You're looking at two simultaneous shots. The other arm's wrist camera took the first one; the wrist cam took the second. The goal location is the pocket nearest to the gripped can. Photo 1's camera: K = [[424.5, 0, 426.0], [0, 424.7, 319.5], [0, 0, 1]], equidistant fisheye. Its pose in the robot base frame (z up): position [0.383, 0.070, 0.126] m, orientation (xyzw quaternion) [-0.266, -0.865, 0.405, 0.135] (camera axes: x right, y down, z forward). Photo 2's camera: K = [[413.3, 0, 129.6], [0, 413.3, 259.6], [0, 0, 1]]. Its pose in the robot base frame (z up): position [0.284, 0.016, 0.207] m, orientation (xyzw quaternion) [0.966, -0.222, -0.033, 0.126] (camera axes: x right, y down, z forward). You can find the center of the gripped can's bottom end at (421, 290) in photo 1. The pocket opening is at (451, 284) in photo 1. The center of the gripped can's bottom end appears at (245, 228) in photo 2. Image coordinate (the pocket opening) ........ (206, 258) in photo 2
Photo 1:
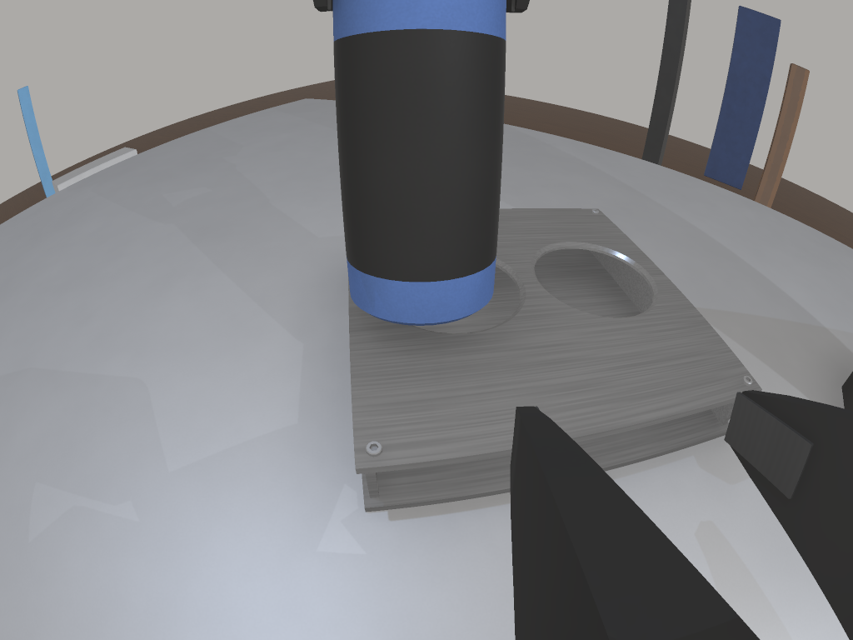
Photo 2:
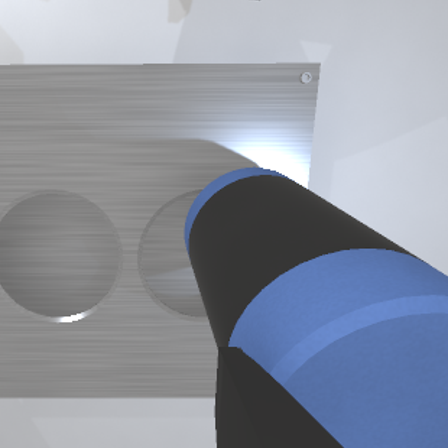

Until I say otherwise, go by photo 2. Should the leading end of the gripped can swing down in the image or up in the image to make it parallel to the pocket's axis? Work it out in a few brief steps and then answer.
Leading end at (245, 228)
50 mm back along its center line: (286, 282)
If it were straight, that would be at (289, 259)
The difference has a component of 23.4 px down in the image
At about 3.18 px/mm, that's 23.4 / 3.18 = 7.4 mm
Its tail end leans asin(7.4 / 50) = 9° that way, so its leading end points up in the image
Final answer: Down

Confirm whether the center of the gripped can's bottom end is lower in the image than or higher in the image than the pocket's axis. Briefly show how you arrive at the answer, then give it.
Leading end at (245, 228), pocket at (206, 258)
Gap along the axis ≈ 8.6 mm
Pushed straight in, it lands at (240, 225)
Its miss has a component of 33.5 px up in the image
Scale that way ≈ 2.22 px/mm
Offset = 33.5 / 2.22 = 15.1 mm
Final answer: Higher
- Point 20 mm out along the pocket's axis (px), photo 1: (453, 241)
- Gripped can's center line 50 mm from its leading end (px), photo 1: (420, 152)
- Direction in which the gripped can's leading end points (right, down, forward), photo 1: [0.00, 0.86, 0.52]
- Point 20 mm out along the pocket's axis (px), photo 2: (214, 271)
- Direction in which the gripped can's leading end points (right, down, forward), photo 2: [0.01, -0.40, 0.92]
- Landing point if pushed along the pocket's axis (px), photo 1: (421, 309)
